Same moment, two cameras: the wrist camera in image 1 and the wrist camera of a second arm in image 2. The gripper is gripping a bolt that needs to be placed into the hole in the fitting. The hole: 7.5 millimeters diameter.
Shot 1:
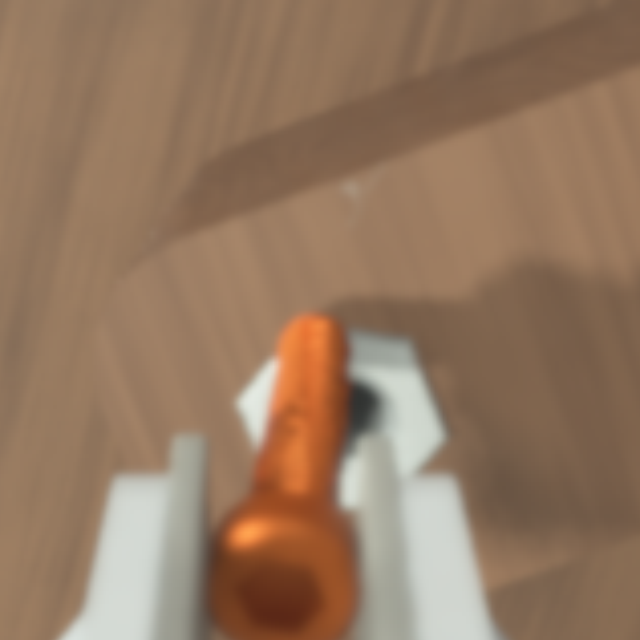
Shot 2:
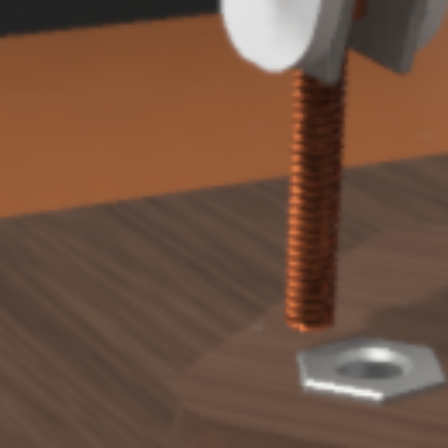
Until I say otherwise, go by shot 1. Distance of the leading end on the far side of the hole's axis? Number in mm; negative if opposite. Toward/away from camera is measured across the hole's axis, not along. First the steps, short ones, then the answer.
Shot 1: leading end at (316,346), hole at (342,422)
Shot 2: leading end at (309,322), hole at (370,363)
Let g be the gap along the axis, d the offset away from shot 1's camera, and s the offset to the right in shot 1
s ≈ -2.8 mm
In shot 1 it looks -6.0 mm out along the axis: 0.33 g + 0.94 d + 0.03 s = -6.0
In shot 2 it looks 4.6 mm out along the axis: 0.93 g - 0.28 d + 0.24 s = 4.6
Solving: g = 3.4 mm, d = -7.5 mm
Final answer: -7.5
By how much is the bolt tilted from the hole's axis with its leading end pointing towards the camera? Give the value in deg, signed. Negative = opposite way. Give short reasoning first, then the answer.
If it were straight, the bolt would be seen about 17° from end-on
It's seen about 20° from end-on
Its tail end leans 20 - 17 = 3° away from the camera, so its leading end points towards the camera
Final answer: 3
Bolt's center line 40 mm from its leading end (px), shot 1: (282,586)
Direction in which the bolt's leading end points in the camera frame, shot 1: [0.07, -0.25, 0.96]
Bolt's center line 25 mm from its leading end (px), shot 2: (319,113)
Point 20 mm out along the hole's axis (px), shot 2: (372,193)
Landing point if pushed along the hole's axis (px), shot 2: (309,350)
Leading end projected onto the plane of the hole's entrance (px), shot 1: (318,335)
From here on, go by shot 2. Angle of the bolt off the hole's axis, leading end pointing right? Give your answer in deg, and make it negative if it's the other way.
-2
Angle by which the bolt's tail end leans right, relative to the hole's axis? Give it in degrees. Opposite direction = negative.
2
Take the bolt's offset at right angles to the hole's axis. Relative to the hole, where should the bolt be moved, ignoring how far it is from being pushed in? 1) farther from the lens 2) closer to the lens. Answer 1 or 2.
2
